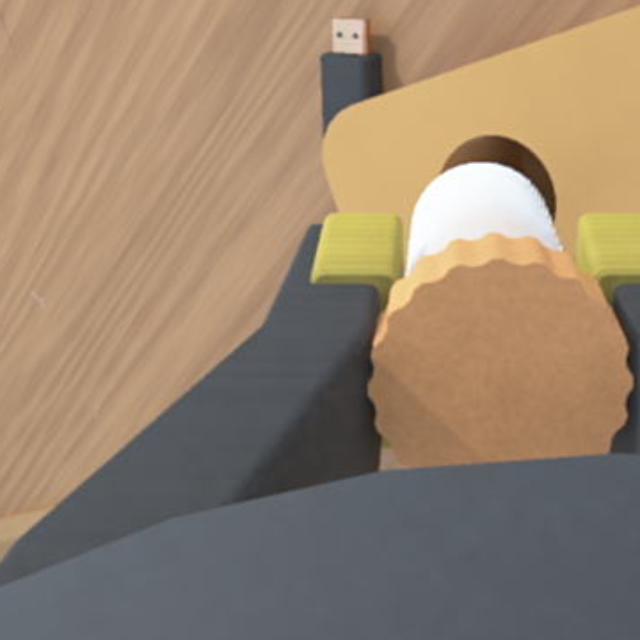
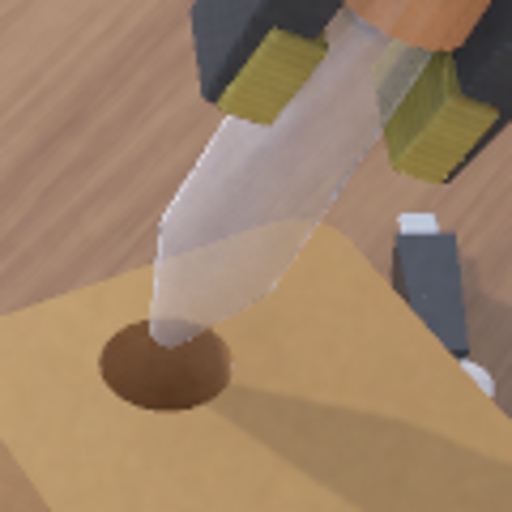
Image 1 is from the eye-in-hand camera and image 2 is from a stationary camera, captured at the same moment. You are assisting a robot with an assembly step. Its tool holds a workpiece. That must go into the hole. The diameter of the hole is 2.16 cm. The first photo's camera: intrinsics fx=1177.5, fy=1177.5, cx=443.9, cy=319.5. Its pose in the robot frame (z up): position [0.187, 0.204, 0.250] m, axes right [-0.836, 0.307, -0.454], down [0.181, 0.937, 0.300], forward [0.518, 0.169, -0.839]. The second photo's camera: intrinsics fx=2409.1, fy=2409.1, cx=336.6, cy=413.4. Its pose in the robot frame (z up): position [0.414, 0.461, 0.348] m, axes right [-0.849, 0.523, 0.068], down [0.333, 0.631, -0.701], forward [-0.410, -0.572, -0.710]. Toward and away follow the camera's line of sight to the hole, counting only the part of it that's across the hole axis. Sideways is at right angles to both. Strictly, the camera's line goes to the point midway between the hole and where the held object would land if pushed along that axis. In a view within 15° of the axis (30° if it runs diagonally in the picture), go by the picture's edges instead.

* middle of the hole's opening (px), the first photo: (495, 200)
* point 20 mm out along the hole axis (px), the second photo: (168, 270)
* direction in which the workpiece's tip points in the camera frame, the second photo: [-0.50, 0.69, 0.53]
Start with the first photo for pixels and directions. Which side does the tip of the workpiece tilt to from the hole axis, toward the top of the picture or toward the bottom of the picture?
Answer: up
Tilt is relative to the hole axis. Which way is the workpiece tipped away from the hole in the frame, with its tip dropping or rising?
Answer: rising
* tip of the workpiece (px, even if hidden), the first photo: (477, 204)
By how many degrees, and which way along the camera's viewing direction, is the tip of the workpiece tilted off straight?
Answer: 24.4° away from the camera
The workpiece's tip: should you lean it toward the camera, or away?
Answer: toward
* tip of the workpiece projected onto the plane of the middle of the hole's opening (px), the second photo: (163, 362)
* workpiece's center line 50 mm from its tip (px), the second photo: (320, 97)
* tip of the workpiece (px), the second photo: (163, 336)
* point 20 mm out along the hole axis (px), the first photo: (439, 228)
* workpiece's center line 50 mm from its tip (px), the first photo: (489, 295)
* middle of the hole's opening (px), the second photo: (166, 363)
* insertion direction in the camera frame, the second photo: [-0.07, 0.70, 0.71]
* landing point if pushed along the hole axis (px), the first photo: (492, 197)
